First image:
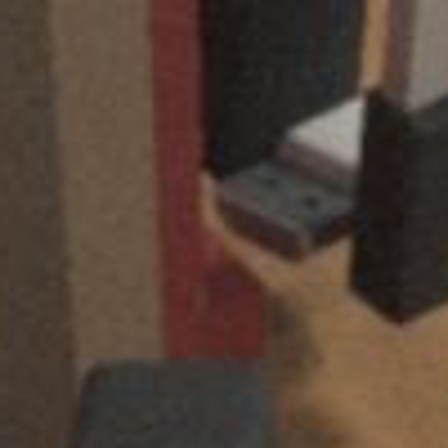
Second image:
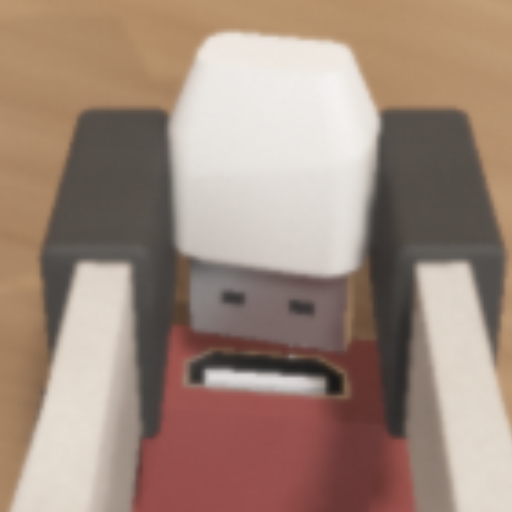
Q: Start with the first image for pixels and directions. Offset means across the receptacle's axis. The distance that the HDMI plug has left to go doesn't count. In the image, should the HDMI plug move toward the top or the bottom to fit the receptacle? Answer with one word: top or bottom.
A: bottom
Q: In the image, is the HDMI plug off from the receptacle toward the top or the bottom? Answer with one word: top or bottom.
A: top
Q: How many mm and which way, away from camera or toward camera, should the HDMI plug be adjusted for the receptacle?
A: 1 mm away from the camera.
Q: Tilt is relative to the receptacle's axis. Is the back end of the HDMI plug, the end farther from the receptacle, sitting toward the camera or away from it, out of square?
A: Away from it
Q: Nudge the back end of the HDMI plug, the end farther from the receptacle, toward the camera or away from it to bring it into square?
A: Toward the camera
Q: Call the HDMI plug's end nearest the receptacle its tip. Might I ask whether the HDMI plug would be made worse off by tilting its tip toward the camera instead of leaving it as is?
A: Yes
